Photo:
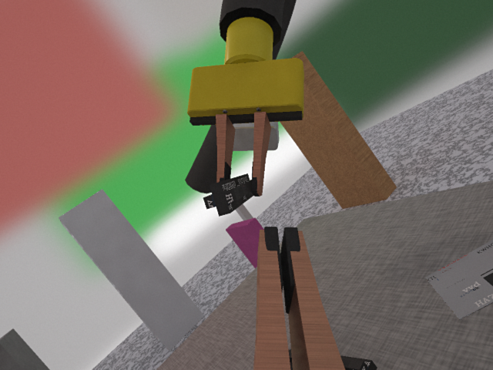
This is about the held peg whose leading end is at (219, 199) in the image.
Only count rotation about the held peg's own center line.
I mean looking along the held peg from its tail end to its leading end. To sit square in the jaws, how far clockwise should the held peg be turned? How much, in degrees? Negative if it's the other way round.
-15.8
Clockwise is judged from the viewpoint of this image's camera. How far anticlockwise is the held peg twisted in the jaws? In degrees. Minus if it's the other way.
+15.8
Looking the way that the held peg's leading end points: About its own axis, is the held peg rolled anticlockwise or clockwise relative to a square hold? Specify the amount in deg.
15.8° clockwise
